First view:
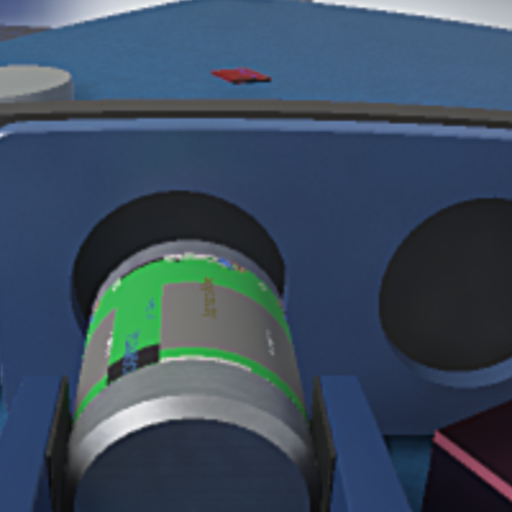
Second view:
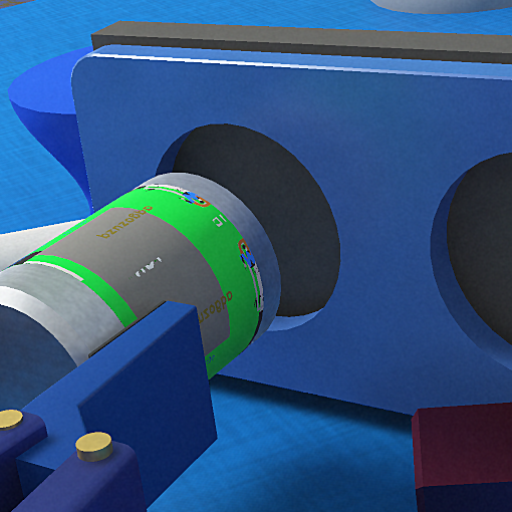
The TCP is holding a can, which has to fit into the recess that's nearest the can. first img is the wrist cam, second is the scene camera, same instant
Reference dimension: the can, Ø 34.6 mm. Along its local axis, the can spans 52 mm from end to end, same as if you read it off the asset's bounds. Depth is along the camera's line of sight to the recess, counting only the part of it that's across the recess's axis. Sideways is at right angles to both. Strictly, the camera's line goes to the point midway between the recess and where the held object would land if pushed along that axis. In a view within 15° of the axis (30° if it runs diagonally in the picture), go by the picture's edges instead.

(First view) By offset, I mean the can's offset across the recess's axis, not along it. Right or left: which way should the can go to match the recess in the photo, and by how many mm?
Left, 1.8 mm

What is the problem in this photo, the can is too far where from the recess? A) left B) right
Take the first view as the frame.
B

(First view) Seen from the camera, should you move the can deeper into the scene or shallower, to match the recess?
Deeper
